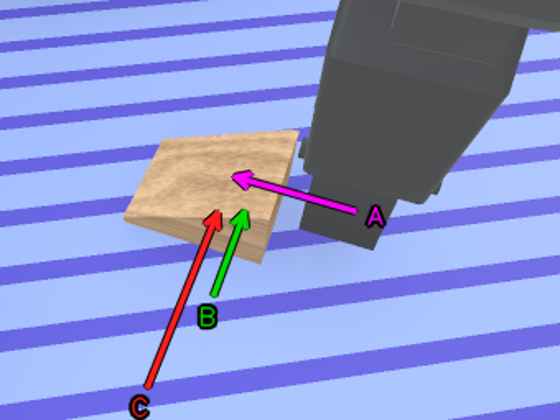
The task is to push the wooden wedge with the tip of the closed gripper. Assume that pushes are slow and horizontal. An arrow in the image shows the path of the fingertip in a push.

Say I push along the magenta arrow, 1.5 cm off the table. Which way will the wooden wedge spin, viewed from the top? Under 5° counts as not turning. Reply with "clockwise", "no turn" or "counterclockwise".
no turn
